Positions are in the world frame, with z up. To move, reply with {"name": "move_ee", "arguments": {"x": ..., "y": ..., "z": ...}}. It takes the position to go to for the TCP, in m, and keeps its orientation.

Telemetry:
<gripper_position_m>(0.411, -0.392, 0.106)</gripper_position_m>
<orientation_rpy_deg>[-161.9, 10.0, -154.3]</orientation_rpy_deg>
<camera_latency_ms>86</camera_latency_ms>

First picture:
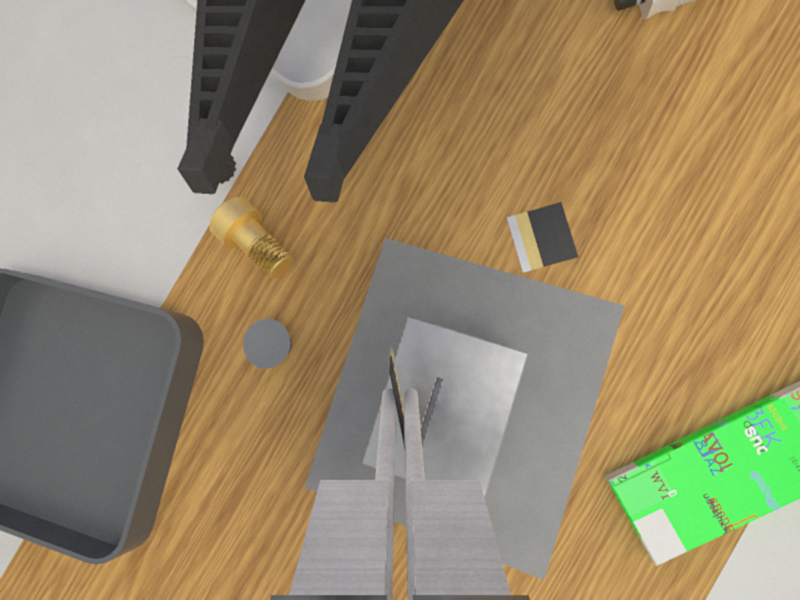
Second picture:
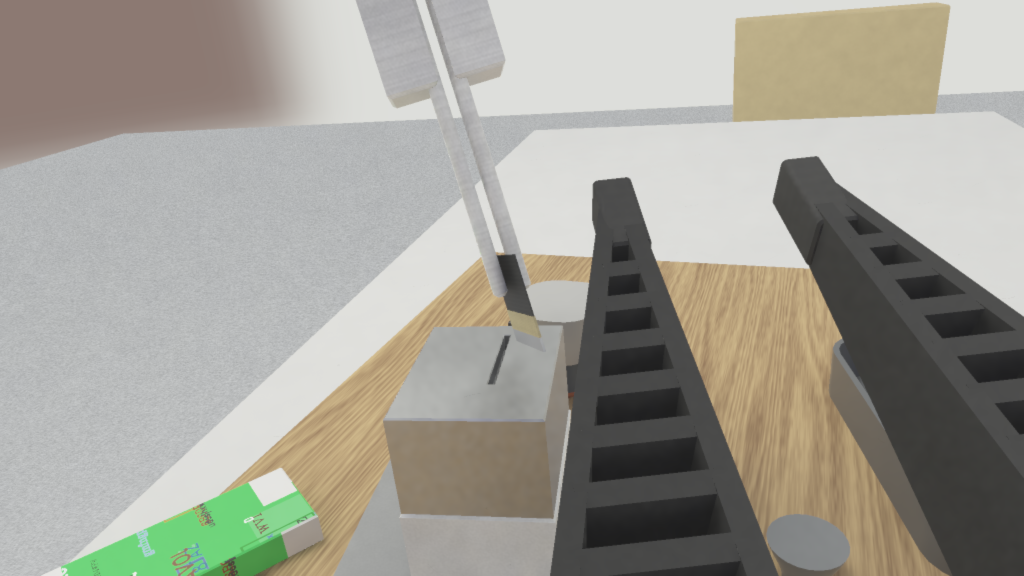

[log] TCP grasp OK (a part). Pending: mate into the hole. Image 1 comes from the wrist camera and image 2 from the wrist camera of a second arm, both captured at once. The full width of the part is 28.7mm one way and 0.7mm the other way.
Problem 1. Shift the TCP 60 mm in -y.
{"name": "move_ee", "arguments": {"x": 0.411, "y": -0.452, "z": 0.106}}
